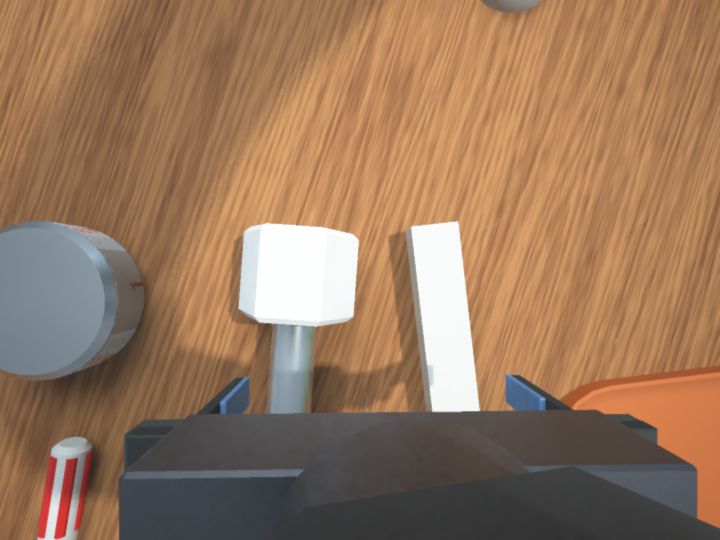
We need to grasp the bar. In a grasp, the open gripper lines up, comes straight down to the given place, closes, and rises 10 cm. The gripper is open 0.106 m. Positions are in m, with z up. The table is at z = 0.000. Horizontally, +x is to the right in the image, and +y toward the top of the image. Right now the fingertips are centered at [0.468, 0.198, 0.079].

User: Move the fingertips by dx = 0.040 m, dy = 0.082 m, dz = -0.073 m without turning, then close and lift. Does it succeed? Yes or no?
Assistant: No

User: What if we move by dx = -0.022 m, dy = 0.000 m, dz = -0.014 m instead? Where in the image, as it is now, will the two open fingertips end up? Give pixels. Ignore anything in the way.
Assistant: [209, 381] and [444, 378]

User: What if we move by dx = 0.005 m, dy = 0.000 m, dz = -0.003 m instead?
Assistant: [263, 389] and [514, 386]

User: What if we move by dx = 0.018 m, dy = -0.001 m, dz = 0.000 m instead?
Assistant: [294, 392] and [548, 389]

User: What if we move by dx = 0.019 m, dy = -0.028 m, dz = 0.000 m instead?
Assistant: [295, 457] and [549, 454]
